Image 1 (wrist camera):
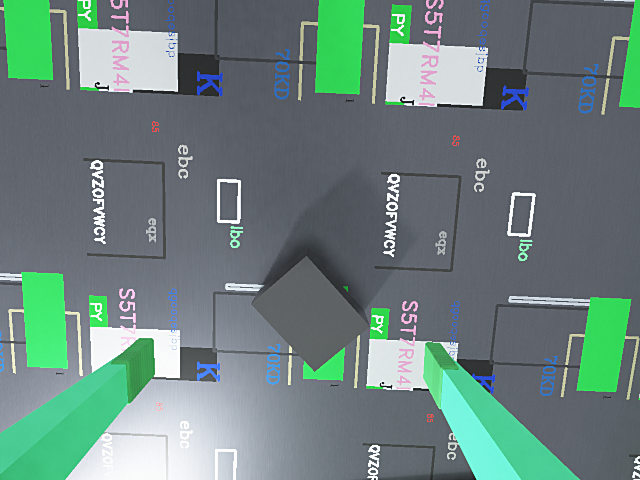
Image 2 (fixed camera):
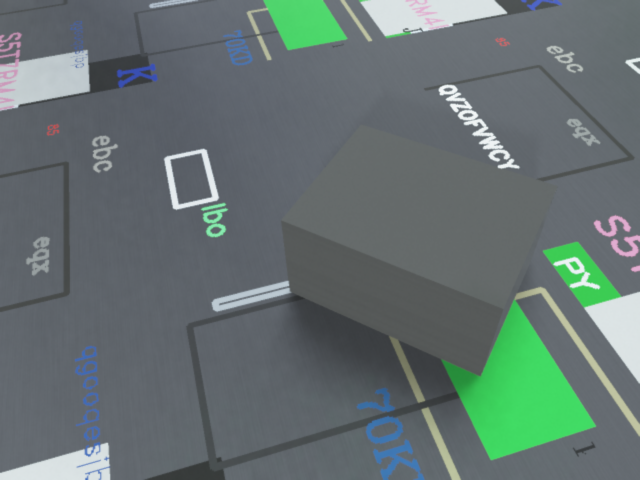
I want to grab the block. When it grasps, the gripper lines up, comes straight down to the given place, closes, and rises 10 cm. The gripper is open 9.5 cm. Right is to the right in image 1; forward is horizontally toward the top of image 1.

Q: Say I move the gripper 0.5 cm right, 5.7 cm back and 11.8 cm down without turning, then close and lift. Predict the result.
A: It slips out as the fingers close.
